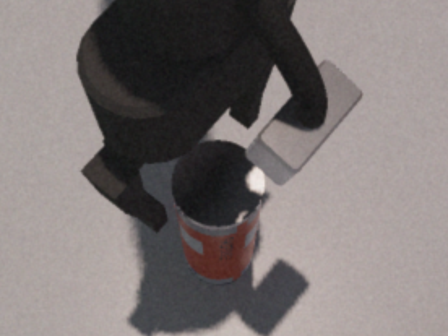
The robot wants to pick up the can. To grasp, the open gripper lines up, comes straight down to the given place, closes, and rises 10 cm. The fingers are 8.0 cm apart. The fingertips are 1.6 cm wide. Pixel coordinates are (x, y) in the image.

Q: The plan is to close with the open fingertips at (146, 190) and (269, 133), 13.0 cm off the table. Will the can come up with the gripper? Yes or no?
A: Yes
